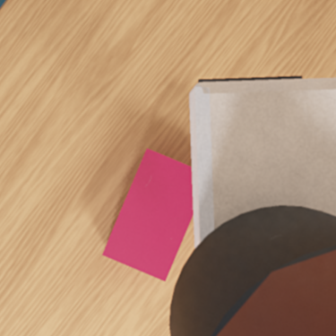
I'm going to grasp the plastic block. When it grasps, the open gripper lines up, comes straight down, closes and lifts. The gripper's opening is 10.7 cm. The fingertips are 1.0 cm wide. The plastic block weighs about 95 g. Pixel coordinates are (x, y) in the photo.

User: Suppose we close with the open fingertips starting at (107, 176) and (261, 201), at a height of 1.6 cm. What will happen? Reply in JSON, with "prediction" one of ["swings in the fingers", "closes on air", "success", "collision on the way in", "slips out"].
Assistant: {"prediction": "success"}
